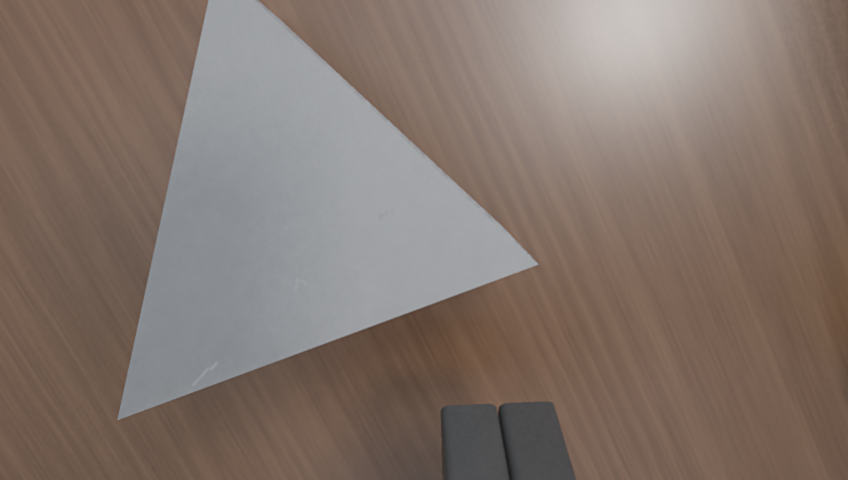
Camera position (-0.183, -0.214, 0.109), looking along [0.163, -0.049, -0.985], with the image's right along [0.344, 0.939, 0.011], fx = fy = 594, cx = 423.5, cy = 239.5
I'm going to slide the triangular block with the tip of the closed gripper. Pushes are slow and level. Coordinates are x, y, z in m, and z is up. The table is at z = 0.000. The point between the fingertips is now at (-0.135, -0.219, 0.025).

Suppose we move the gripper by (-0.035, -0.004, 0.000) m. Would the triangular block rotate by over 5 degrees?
Yes
